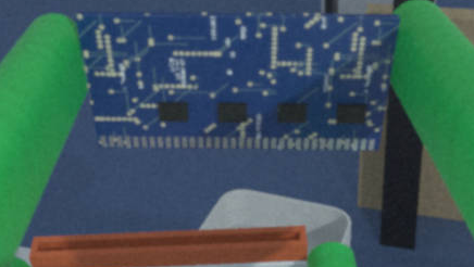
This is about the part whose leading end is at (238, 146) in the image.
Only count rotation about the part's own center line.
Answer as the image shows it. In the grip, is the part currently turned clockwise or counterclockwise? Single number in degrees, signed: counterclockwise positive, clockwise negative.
-3

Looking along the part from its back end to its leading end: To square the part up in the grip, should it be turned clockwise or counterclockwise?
Counterclockwise
